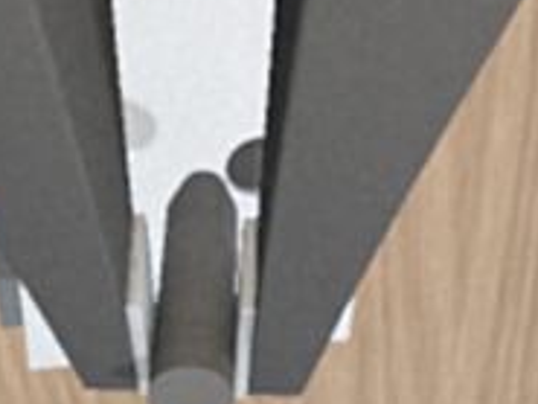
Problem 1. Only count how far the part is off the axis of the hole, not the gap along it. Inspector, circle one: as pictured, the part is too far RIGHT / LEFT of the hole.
Left
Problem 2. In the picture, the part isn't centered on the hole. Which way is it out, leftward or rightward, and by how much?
Leftward, 8.2 mm
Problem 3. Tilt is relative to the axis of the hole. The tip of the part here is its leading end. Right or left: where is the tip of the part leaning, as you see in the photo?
right
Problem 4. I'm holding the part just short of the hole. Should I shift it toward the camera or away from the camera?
I should shift it away from the camera.
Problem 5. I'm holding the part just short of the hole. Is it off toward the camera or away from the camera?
It's off toward the camera.
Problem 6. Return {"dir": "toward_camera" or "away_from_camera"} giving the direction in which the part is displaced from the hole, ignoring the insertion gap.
{"dir": "toward_camera"}
